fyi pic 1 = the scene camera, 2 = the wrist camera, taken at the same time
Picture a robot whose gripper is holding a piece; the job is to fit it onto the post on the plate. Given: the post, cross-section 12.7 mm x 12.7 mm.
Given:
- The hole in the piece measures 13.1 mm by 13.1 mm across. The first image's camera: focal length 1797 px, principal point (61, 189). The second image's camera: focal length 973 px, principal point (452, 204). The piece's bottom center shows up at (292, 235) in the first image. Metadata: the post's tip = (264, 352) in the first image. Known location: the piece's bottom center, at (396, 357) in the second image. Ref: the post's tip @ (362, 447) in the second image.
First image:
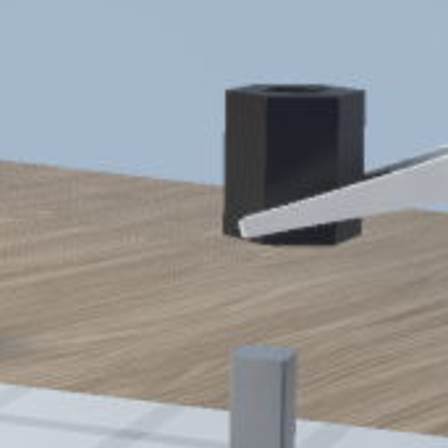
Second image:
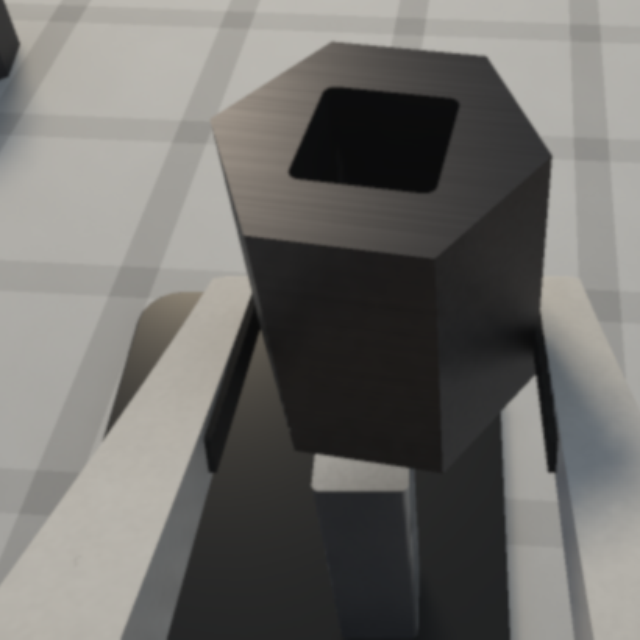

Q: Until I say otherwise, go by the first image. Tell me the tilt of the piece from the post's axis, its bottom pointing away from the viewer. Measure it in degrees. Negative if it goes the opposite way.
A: 0.7
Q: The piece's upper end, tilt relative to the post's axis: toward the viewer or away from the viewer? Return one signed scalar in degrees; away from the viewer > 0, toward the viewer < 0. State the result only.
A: -0.7
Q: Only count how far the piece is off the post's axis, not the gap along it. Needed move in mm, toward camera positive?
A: 4.6 mm
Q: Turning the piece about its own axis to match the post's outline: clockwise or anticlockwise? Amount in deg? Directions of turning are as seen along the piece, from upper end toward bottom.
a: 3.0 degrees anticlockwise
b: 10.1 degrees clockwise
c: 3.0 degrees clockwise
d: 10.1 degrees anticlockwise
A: d
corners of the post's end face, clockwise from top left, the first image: (229, 356), (244, 344), (298, 349), (285, 361)
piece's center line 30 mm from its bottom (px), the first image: (295, 102)
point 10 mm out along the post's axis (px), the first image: (265, 308)
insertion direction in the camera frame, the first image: [-0.01, 0.99, 0.14]
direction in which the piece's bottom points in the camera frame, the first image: [0.00, 0.99, 0.15]
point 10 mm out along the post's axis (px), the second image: (357, 405)
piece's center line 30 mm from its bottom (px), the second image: (379, 159)
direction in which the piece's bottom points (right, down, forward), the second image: [0.01, 0.71, 0.70]
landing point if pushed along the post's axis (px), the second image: (404, 477)
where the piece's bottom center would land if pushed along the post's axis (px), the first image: (289, 348)
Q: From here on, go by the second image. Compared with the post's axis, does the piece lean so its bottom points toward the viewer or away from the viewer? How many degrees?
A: toward, 0.2 degrees
